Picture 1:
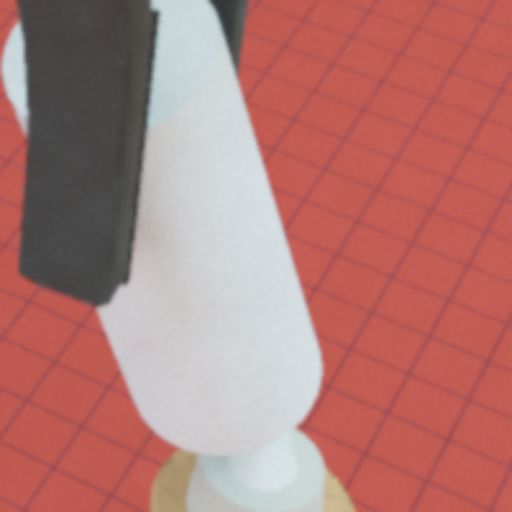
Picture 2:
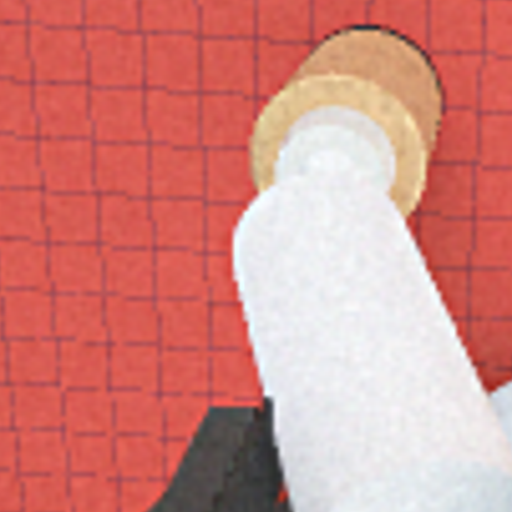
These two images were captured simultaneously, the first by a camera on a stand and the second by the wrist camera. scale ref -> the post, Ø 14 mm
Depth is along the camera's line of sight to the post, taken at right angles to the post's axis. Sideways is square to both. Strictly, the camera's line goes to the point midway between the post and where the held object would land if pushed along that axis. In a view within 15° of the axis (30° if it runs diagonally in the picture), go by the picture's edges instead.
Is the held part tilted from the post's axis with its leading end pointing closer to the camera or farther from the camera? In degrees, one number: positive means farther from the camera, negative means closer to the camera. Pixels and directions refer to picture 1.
+14
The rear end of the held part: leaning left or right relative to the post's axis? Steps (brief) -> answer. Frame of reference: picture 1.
Leading end at x=225, y=372
30 mm back along its center line: x=162, y=197
If it were straight, that would be at x=258, y=151
The difference has a component of 85.9 px left
At about 10.95 px/mm, that's 85.9 / 10.95 = 7.8 mm
Its rear end leans asin(7.8 / 30) = 15° that way, so its leading end points right
=> left
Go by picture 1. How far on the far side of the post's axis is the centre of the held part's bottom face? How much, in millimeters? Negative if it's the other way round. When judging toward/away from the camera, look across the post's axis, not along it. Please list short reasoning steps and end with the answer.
Picture 1: leading end at x=225, y=372, post at x=267, y=431
Picture 2: leading end at x=320, y=249, post at x=324, y=190
Let g be the gap along the axis, d the offset away from picture 1's camera, and s the offset to the right in picture 1
s ≈ -5.1 mm
In picture 1 it looks 4.8 mm out along the axis: 0.68 g + 0.74 d + 0.01 s = 4.8
In picture 2 it looks 2.6 mm across the axis (right is positive): -0.75 d - 0.67 s = 2.6
Solving: g = 5.9 mm, d = 1.1 mm
=> +1.1
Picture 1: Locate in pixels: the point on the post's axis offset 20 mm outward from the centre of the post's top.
x=291, y=292
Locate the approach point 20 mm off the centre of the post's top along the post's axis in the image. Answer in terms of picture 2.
x=297, y=241
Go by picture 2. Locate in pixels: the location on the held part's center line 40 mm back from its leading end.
x=397, y=467
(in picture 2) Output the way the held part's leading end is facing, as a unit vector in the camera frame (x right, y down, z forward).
[-0.28, -0.59, 0.76]
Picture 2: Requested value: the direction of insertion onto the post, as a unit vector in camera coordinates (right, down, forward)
[0.01, -0.43, 0.90]
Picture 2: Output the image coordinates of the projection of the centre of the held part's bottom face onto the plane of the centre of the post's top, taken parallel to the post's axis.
x=327, y=234
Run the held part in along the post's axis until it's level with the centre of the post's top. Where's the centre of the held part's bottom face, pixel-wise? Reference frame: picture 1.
x=218, y=412
